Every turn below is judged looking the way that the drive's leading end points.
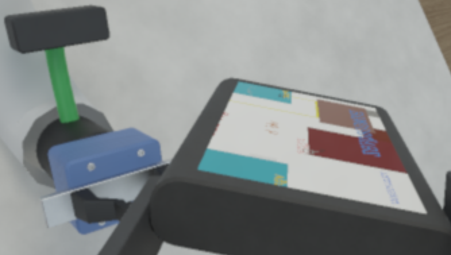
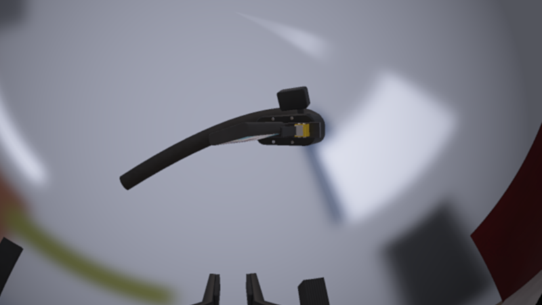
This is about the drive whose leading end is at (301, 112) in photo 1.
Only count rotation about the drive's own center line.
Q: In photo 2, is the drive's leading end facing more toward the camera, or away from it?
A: Toward
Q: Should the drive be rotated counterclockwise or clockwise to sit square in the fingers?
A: Counterclockwise
